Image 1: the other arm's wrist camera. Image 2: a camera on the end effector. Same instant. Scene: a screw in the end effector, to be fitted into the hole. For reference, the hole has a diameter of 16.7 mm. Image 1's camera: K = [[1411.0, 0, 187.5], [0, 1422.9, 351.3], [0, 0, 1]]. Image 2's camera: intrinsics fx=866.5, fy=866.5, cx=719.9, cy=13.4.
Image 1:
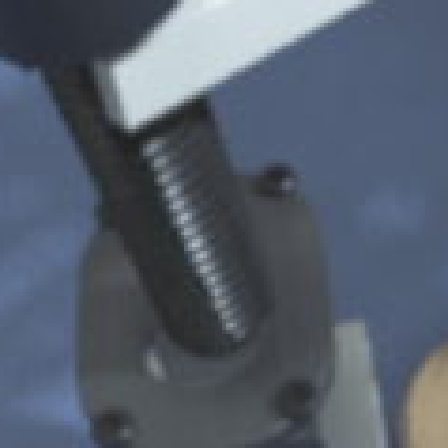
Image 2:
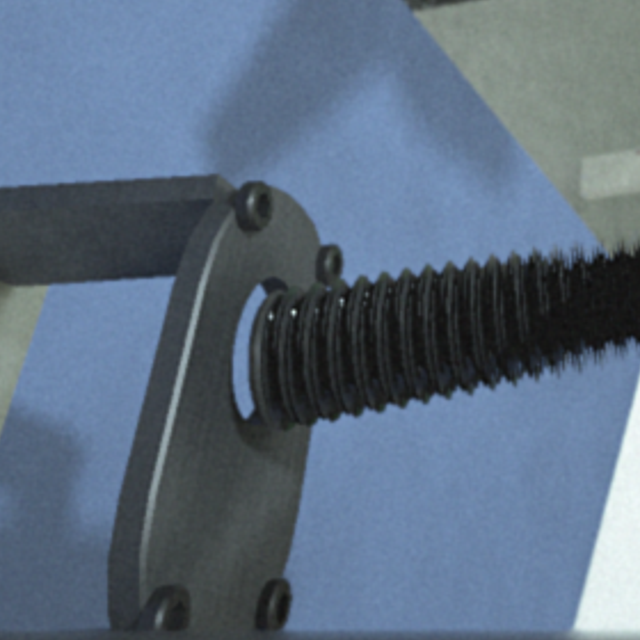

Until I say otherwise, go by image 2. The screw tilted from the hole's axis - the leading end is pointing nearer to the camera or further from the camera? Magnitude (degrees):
3.6° nearer

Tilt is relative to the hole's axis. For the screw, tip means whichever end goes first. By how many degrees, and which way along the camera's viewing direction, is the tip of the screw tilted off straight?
3.6° toward the camera

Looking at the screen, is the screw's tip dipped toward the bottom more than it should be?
Yes

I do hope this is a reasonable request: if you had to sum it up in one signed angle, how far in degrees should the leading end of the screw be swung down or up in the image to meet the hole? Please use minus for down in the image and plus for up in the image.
+6.0°

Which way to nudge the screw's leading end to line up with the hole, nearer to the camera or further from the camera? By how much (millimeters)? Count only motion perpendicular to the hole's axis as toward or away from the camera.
3.4 mm further

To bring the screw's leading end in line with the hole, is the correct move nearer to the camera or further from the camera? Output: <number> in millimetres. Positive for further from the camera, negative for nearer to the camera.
3.4

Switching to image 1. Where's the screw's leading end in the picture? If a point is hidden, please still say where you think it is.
(220, 312)

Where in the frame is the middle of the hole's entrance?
(202, 337)

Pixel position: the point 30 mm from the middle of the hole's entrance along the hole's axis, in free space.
(150, 177)

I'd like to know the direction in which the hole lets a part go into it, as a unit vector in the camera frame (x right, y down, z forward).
[0.22, 0.62, 0.75]

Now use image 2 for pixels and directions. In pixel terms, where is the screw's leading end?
(272, 360)

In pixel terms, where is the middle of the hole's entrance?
(267, 348)

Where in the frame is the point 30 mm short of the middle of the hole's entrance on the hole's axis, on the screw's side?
(520, 330)

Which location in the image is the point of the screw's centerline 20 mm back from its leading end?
(449, 328)

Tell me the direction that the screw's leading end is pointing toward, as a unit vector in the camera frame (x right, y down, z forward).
[-0.98, 0.13, -0.15]

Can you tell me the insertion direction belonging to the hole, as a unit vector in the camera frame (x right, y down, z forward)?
[-1.00, 0.05, -0.06]

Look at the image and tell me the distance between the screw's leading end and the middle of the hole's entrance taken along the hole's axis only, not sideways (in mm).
2.2

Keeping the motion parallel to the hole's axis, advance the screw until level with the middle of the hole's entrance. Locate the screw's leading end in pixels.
(253, 361)

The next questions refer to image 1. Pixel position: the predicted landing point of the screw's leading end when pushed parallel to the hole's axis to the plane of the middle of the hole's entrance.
(223, 322)

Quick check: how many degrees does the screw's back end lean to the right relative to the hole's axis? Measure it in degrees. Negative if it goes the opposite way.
-3.4
